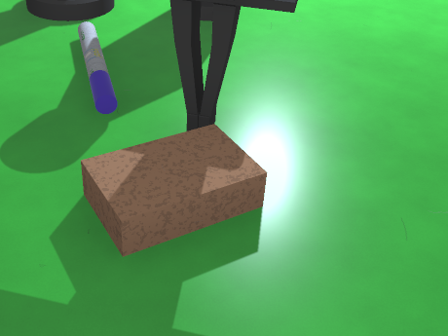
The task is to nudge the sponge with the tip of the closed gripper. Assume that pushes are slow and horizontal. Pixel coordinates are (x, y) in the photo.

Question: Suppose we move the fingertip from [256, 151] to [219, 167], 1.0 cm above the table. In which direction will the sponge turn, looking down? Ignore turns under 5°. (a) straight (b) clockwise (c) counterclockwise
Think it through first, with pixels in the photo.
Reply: In the photo, it goes mostly left.
The center of mass is at [173, 183].
The push's line passes through the center of mass.
Pushing left, through the center of mass, slides it with almost no turn.
Answer: a
